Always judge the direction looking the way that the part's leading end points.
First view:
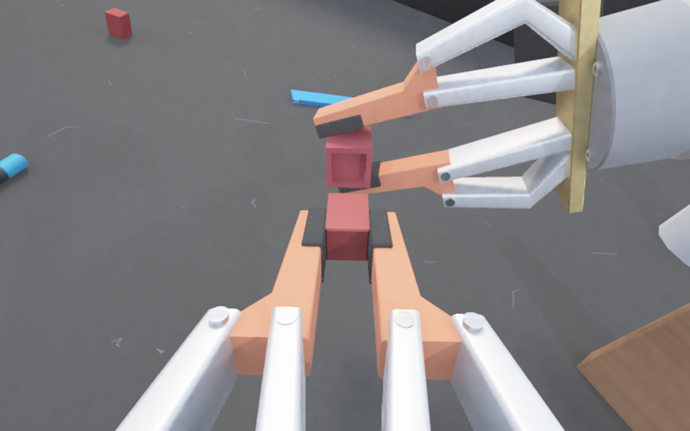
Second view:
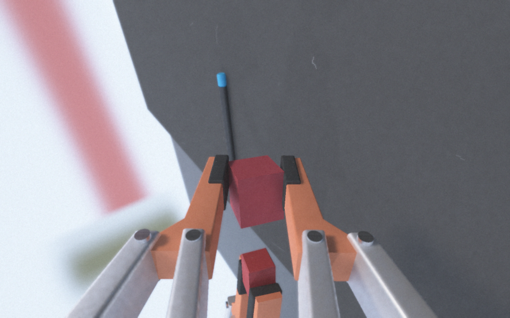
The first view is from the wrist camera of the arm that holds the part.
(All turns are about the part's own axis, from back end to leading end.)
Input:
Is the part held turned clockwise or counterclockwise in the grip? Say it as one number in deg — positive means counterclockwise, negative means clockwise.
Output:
0
